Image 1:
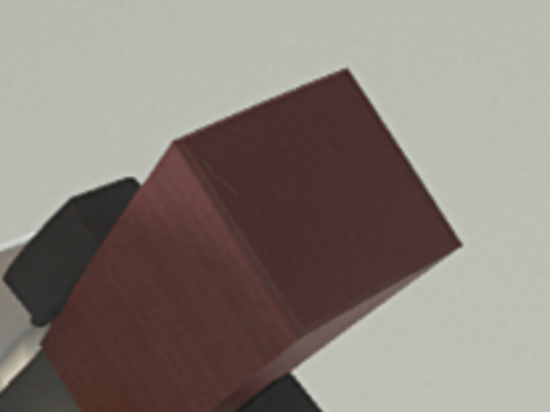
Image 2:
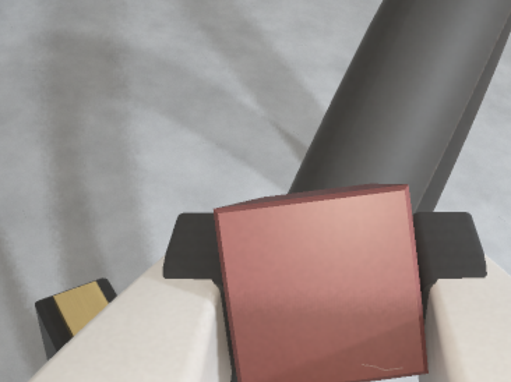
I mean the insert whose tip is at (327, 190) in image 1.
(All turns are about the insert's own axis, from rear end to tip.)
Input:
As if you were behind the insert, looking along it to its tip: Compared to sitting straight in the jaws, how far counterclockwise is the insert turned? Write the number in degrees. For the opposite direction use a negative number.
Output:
+7
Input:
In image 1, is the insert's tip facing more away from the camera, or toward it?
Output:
Toward
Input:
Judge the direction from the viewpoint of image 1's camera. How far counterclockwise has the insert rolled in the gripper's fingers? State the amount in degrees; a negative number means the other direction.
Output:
-7
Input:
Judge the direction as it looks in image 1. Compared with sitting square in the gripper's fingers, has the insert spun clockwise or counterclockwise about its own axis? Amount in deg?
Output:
Clockwise, 7°
